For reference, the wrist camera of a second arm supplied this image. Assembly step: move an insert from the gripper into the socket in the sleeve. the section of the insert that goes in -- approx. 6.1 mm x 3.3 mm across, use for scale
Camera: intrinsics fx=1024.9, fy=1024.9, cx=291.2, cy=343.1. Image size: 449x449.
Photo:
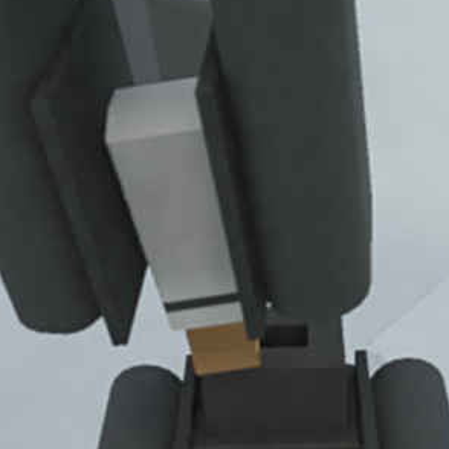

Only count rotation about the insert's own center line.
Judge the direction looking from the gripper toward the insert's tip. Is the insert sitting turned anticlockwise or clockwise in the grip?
Anticlockwise
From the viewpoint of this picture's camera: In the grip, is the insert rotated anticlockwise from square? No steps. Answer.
Yes
